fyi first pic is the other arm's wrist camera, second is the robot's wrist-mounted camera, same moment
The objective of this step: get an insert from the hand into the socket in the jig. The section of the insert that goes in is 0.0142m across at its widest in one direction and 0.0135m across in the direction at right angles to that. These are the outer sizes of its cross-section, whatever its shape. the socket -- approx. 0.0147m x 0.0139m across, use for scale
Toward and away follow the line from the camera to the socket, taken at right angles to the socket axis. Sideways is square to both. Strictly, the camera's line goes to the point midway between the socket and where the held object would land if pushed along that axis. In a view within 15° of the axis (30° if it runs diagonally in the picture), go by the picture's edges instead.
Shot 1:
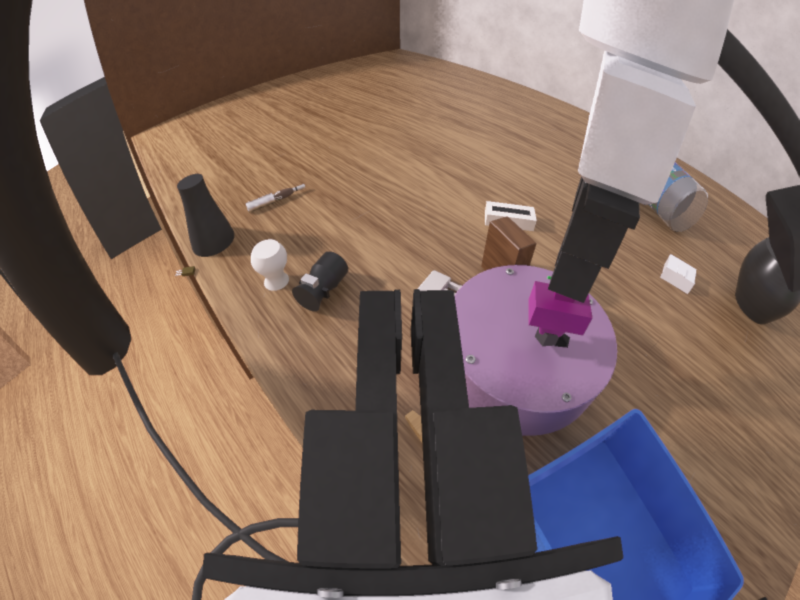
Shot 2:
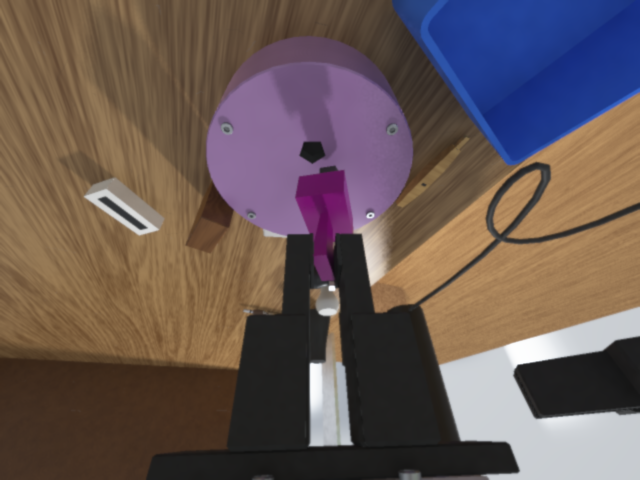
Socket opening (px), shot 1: (560, 339)
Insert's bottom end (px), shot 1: (545, 338)
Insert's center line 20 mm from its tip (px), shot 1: (555, 317)
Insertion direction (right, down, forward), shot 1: [0.01, 0.65, 0.76]
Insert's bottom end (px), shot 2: (329, 175)
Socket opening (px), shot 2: (312, 152)
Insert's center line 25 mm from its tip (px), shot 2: (327, 206)
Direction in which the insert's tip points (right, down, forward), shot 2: [0.06, -0.79, 0.61]
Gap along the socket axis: 7 mm
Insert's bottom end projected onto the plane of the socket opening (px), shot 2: (329, 167)
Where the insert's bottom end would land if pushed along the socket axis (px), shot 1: (542, 344)
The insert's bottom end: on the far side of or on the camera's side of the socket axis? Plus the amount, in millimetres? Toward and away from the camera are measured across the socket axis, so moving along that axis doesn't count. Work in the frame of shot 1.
11 mm to the camera's side
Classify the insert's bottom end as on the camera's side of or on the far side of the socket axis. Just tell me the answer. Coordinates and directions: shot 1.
Camera's side
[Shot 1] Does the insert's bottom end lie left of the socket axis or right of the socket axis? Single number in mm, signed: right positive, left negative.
-9
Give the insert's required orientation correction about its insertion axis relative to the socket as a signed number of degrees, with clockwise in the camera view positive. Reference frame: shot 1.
13.8°
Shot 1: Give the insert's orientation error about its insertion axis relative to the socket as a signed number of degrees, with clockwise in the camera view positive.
-13.8°
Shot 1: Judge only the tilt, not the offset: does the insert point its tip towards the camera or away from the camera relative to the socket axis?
Towards
